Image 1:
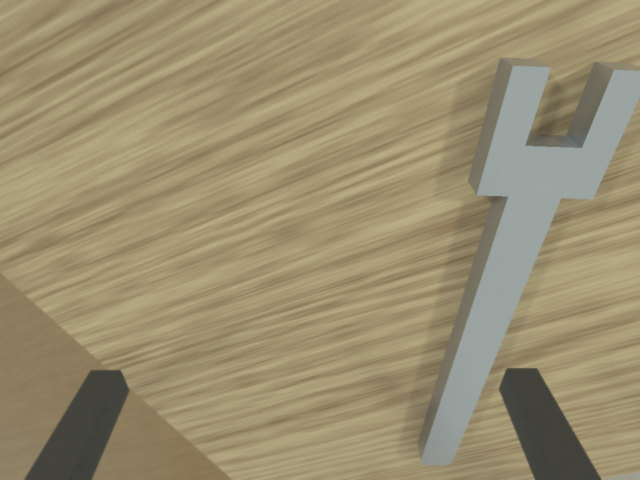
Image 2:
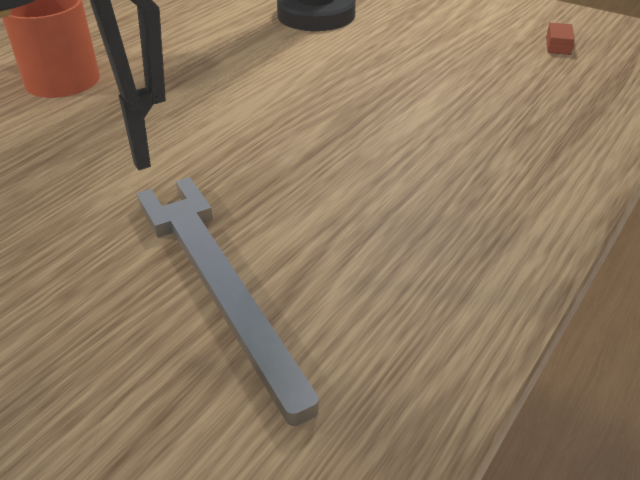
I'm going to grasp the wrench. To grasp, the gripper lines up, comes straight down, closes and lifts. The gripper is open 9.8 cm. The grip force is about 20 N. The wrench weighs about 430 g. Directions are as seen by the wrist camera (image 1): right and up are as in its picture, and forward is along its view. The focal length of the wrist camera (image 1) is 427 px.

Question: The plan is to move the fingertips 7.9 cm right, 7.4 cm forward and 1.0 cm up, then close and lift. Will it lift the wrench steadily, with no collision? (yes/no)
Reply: yes

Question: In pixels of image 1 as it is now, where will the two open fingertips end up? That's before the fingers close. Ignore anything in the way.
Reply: (384, 301) and (611, 299)

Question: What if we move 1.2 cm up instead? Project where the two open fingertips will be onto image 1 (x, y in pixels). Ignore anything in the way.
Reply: (125, 336) and (502, 335)

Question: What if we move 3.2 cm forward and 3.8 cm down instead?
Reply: (168, 462) and (461, 462)

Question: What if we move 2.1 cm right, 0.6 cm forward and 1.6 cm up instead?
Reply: (210, 314) and (567, 312)

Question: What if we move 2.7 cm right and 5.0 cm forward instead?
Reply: (257, 337) and (517, 336)

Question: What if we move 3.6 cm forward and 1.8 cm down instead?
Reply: (172, 399) and (458, 398)

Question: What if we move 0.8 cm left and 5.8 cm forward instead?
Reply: (172, 333) and (420, 331)

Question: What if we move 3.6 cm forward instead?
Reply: (172, 346) and (457, 345)
